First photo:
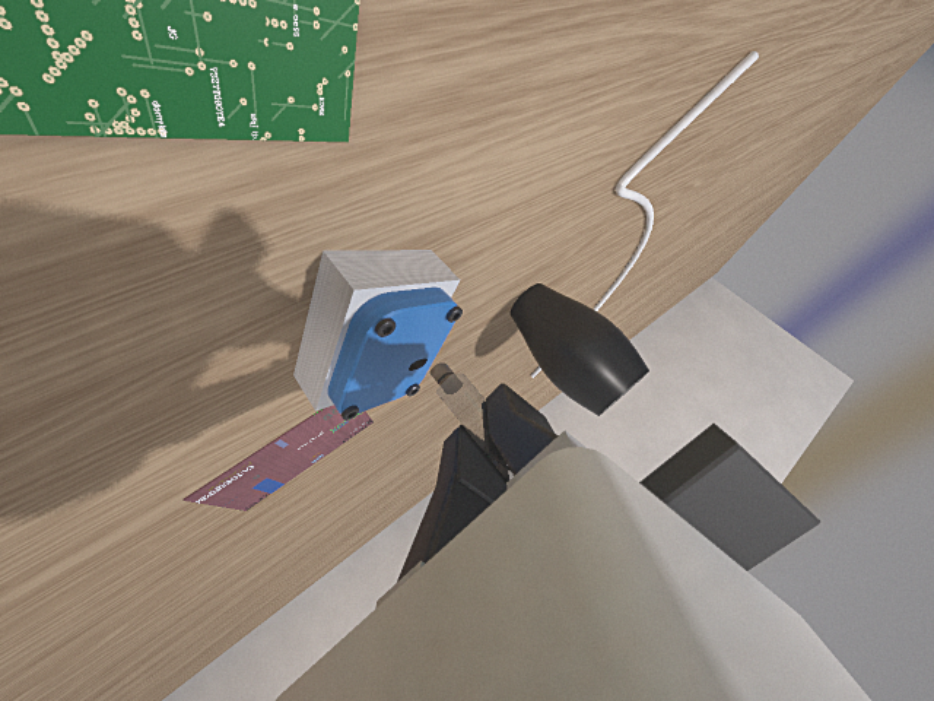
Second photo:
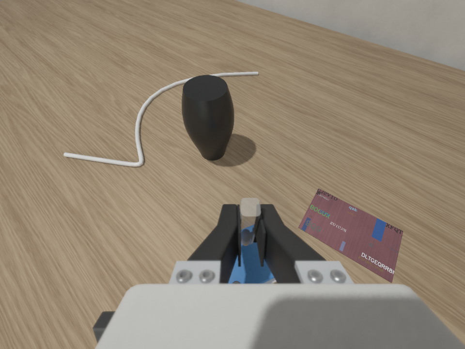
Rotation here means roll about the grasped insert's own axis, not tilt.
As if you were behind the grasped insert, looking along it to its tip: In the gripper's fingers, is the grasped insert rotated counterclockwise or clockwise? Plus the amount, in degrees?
0°
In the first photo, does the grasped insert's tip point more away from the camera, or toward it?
away
